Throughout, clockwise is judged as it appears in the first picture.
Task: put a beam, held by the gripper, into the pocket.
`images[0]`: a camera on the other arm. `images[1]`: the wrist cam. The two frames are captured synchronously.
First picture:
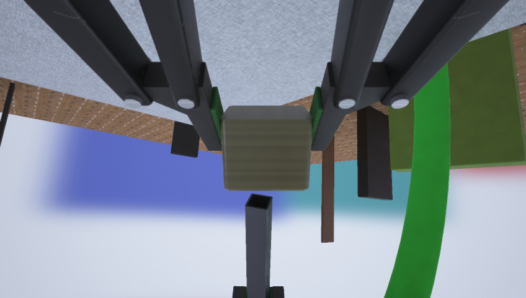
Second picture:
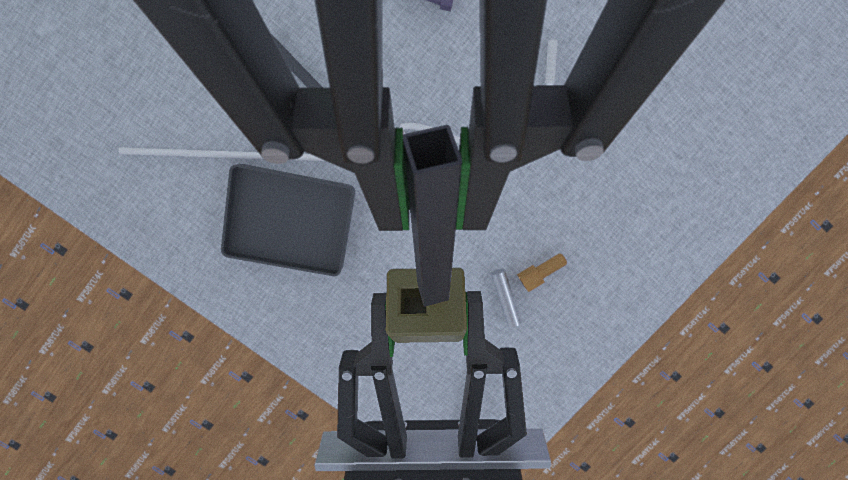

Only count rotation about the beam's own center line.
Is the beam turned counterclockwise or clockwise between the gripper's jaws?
Clockwise
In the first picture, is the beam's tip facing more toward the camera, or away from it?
Toward
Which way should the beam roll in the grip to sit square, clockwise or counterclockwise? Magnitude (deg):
15° counterclockwise
